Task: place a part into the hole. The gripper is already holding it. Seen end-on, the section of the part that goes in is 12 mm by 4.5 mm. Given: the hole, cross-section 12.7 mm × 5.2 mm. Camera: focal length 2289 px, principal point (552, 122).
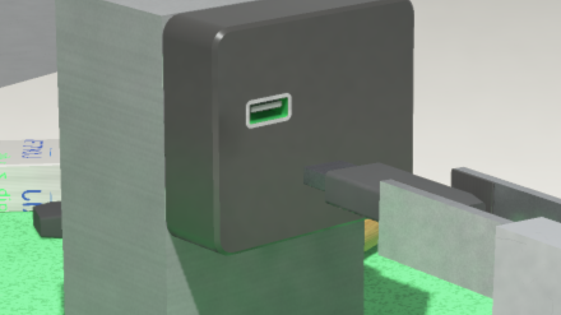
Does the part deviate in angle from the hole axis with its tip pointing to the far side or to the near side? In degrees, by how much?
3° to the far side

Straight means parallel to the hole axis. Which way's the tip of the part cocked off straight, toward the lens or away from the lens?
Away

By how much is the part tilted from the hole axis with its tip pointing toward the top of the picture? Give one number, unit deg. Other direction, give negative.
1

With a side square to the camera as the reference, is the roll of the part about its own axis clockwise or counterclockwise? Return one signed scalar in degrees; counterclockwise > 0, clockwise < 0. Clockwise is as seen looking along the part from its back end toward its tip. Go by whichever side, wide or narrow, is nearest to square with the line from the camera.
23

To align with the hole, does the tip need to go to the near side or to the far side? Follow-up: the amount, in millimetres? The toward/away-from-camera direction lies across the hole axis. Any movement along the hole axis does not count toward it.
5.3 mm to the near side

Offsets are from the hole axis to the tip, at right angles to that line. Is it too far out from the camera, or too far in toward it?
Too far out from the camera, 5.3 mm.

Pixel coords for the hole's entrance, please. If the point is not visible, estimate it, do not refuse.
(268, 110)

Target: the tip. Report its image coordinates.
(322, 171)

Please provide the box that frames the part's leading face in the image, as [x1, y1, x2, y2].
[302, 159, 342, 183]

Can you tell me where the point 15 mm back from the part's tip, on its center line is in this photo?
(359, 185)

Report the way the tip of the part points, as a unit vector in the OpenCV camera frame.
[-0.68, -0.20, 0.71]

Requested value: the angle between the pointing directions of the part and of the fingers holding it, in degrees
0

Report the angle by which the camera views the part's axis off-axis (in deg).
40

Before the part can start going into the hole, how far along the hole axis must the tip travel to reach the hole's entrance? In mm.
20.1 mm

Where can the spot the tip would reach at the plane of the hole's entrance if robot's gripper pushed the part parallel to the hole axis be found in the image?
(271, 155)

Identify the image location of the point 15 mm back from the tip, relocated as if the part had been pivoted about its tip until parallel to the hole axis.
(362, 184)

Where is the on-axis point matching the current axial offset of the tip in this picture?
(320, 126)
